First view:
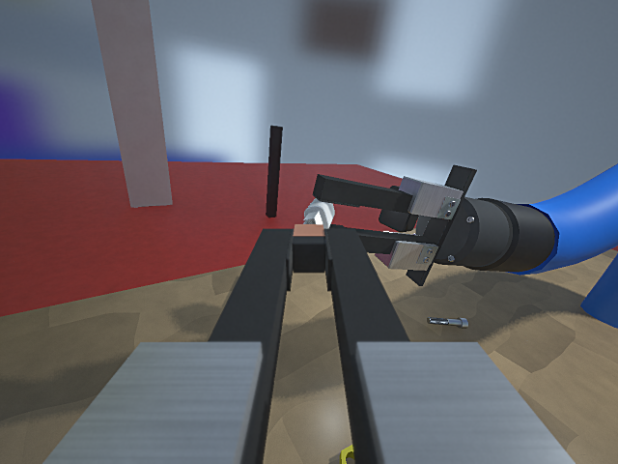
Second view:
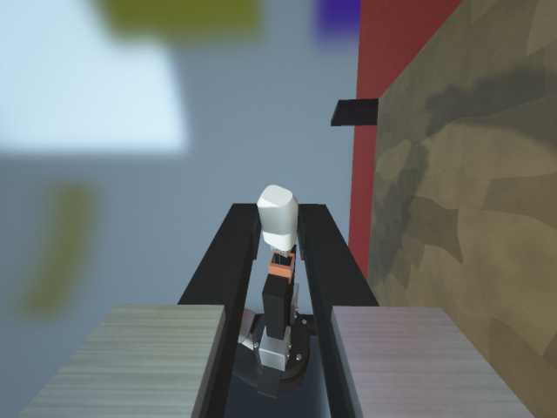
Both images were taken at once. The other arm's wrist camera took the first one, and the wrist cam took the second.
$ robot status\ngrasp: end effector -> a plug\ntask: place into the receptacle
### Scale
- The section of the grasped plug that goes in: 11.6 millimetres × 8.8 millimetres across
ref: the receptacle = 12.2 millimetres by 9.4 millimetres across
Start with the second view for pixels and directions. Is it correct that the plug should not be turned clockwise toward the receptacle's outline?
Yes
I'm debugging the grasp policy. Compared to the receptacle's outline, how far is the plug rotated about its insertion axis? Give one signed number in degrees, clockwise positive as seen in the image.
17°
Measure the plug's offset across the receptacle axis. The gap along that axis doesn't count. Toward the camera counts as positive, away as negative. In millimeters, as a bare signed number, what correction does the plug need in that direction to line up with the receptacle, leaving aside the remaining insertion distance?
-1.4
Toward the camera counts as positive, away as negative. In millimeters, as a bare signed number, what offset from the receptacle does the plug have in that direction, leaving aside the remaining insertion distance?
1.4
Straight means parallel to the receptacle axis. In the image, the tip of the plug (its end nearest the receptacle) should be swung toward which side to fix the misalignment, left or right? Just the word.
left
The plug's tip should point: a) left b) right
a
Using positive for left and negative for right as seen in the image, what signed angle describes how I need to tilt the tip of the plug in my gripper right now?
2°
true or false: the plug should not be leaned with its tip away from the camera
true
